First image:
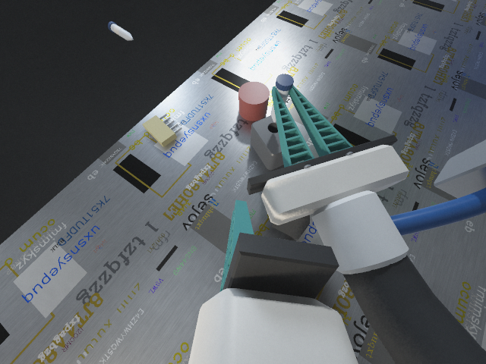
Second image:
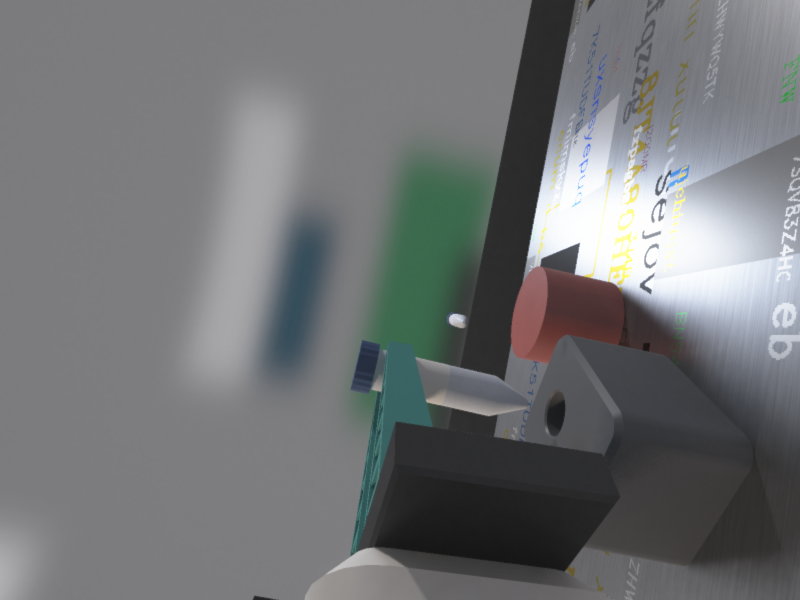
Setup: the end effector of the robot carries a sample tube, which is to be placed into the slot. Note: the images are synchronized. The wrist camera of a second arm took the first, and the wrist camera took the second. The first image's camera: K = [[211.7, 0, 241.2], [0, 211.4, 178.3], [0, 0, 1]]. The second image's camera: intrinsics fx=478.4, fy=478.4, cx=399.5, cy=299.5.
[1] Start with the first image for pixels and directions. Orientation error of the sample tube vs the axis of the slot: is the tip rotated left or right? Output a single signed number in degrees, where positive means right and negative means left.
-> -1.4
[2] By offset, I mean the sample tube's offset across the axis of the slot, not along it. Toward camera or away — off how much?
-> 1.5 mm away from the camera.
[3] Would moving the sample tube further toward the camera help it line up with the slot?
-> Yes
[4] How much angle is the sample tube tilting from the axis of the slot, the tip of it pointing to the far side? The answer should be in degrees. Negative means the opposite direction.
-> -0.9
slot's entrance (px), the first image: [274, 127]
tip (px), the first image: [274, 121]
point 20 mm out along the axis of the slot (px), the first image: [276, 115]
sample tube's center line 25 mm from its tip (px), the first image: [279, 104]
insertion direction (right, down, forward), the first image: [0.00, 0.42, 0.91]
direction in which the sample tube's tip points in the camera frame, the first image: [-0.03, 0.43, 0.90]
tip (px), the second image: [526, 403]
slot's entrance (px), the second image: [554, 413]
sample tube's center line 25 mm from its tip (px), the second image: [447, 385]
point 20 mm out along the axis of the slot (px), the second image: [491, 400]
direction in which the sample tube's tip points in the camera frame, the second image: [0.97, 0.23, 0.07]
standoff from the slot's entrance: 8.7 mm
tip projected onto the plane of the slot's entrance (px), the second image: [553, 409]
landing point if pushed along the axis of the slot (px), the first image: [273, 126]
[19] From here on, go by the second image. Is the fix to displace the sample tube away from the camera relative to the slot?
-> No
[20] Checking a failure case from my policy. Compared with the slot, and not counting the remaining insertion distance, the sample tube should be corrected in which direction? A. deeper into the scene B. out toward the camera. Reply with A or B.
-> B
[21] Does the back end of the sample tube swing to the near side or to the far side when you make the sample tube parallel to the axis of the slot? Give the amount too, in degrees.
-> 1.0° to the far side
